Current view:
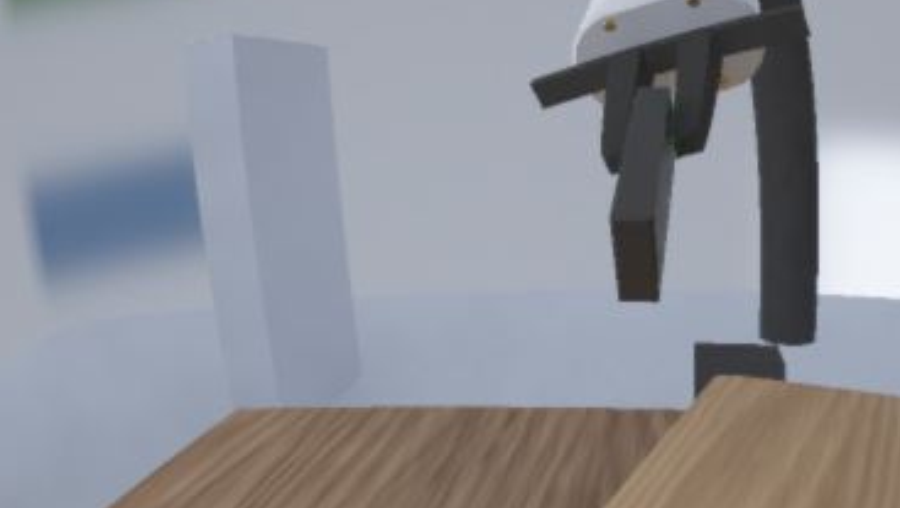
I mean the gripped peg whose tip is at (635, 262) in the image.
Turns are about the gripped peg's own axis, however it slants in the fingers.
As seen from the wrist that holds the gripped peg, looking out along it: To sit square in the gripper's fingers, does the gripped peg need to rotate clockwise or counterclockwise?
Clockwise
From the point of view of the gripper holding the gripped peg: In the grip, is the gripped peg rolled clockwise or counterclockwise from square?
Counterclockwise
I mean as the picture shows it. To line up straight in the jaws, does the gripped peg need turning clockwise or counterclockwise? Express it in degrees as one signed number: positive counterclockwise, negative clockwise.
+16
